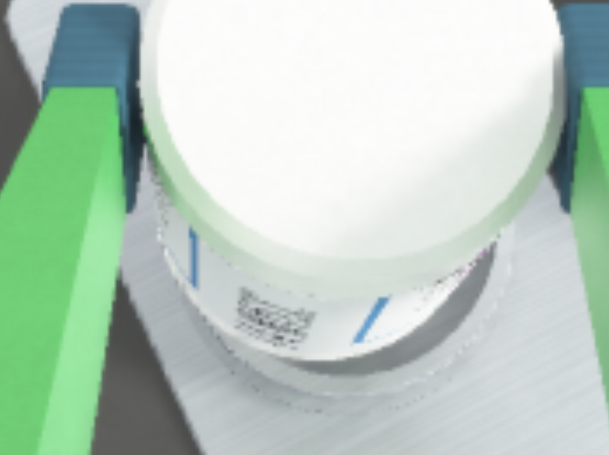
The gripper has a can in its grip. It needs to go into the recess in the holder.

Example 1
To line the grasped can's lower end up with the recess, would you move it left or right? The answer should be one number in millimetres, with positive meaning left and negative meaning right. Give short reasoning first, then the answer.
Leading end at (315, 199), recess at (345, 220)
Gap along the axis ≈ 20.7 mm
Pushed straight in, it lands at (316, 223)
Its miss has a component of 29.5 px left
Scale that way ≈ 6.26 px/mm
Offset = 29.5 / 6.26 = 4.7 mm
=> -4.7
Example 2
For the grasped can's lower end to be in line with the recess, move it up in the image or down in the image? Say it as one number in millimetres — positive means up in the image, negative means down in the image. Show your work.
Leading end at (315, 199), recess at (345, 220)
Gap along the axis ≈ 20.7 mm
Pushed straight in, it lands at (316, 223)
Its miss has a component of 2.9 px down in the image
Scale that way ≈ 6.23 px/mm
Offset = 2.9 / 6.23 = 0.5 mm
=> 0.5
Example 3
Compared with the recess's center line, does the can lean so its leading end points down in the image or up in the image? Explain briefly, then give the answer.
Leading end at (315, 199)
50 mm back along its center line: (345, 101)
If it were straight, that would be at (314, 119)
The difference has a component of 19.1 px up in the image
At about 8.35 px/mm, that's 19.1 / 8.35 = 2.3 mm
Its rear end leans asin(2.3 / 50) = 3° that way, so its leading end points down in the image
=> down
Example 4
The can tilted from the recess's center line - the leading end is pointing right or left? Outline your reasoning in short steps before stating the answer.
Leading end at (315, 199)
50 mm back along its center line: (345, 101)
If it were straight, that would be at (314, 119)
The difference has a component of 30.9 px right
At about 8.58 px/mm, that's 30.9 / 8.58 = 3.6 mm
Its rear end leans asin(3.6 / 50) = 4° that way, so its leading end points left
=> left
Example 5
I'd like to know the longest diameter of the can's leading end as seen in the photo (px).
292 px
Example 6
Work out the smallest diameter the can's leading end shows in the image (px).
284 px
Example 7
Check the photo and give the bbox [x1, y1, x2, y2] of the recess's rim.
[194, 74, 496, 376]
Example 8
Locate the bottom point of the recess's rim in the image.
(346, 376)
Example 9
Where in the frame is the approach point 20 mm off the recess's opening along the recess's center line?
(347, 197)
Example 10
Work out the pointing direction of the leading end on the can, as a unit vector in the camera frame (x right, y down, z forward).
[-0.07, 0.35, 0.93]
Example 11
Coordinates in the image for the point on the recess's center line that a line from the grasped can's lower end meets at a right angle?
(347, 196)
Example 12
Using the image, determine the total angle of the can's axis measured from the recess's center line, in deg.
5°
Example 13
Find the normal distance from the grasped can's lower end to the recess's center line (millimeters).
4.7 mm
